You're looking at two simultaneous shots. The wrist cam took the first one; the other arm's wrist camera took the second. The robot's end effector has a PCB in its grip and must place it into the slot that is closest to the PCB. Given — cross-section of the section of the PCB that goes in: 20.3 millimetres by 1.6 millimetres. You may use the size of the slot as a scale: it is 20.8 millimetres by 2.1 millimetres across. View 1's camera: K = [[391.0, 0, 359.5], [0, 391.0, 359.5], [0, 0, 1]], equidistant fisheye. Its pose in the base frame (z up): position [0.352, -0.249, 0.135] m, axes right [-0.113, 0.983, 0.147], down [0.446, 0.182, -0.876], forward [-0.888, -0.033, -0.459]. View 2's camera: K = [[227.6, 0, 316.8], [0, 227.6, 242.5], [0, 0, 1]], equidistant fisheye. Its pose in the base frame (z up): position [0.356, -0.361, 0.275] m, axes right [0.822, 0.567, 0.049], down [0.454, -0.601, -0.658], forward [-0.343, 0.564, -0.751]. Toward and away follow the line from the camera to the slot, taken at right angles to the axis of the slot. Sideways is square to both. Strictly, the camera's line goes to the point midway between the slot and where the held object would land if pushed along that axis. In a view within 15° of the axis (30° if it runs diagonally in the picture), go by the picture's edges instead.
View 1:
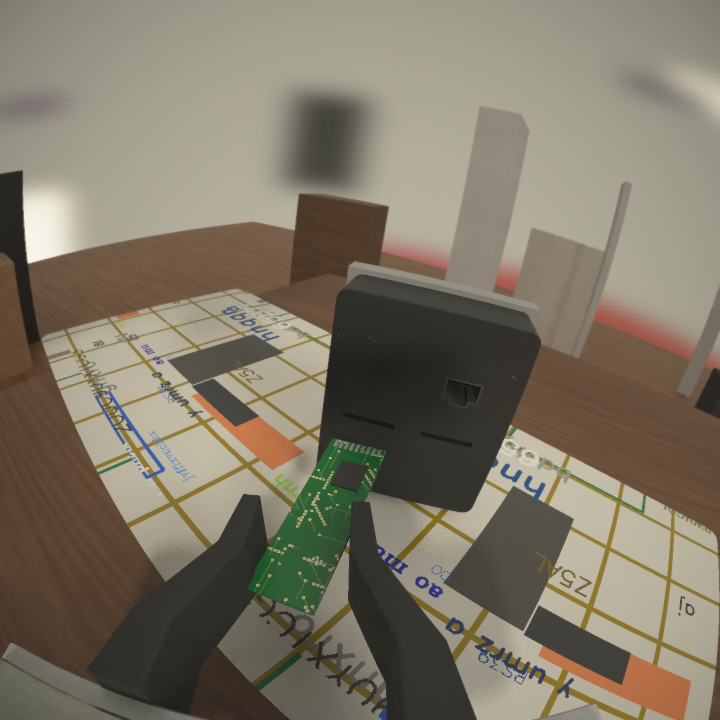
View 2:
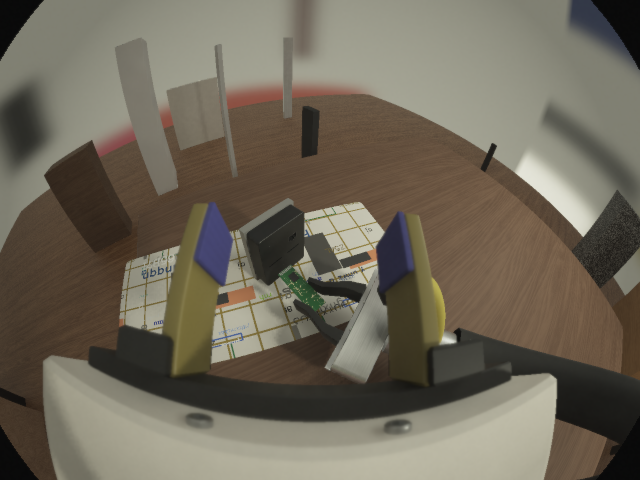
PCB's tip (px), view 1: [359, 445]
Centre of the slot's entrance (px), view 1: [368, 420]
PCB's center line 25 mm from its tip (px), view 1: [332, 497]
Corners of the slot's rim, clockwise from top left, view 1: [343, 411], [394, 425], [393, 429], [342, 416]
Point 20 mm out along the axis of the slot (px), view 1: [356, 451]
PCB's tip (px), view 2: [284, 269]
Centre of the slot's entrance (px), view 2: [275, 262]
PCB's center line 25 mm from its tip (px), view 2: [297, 284]
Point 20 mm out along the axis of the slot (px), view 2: [286, 271]
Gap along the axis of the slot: 16.3 mm
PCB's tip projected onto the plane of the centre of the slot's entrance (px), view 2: [275, 262]
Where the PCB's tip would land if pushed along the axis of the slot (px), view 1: [368, 420]
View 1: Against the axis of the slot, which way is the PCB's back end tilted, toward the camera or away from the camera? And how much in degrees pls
8 deg away
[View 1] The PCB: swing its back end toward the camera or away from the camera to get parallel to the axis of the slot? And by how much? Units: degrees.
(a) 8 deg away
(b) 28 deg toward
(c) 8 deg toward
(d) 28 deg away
c
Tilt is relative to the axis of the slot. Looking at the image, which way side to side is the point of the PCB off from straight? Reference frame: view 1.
Right
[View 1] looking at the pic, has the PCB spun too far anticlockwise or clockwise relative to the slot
anticlockwise
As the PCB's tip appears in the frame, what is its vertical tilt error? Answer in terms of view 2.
Tip tilted up
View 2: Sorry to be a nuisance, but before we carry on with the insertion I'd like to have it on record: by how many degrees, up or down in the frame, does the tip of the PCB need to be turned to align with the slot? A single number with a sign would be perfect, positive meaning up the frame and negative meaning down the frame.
-8°
